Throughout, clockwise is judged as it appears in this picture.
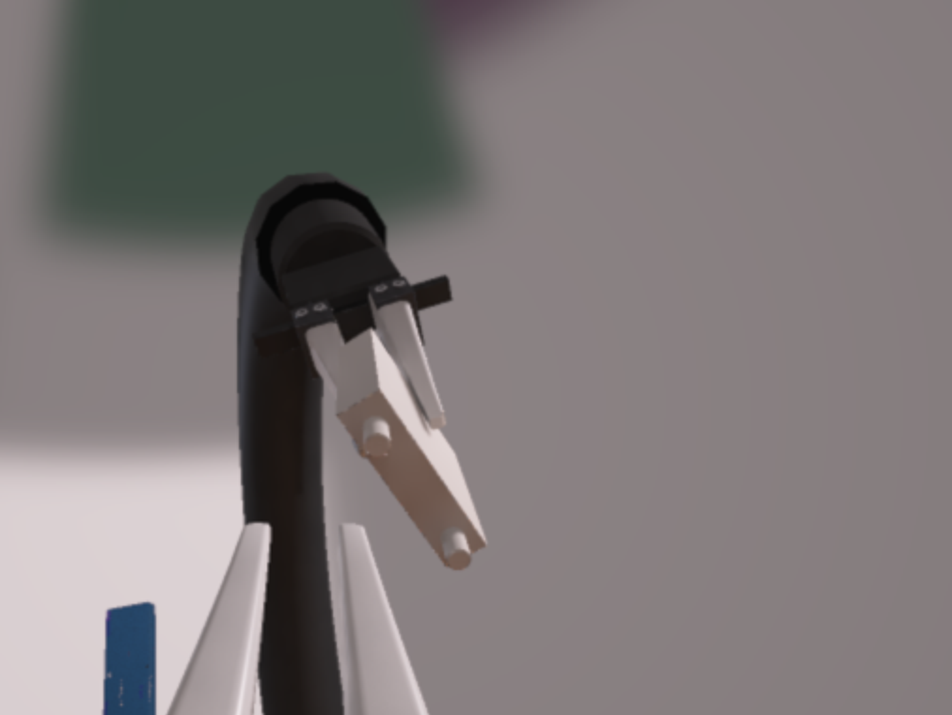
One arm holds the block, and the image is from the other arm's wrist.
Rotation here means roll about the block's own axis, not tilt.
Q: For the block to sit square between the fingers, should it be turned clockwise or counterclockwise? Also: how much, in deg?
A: 18° clockwise

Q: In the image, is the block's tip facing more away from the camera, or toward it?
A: toward
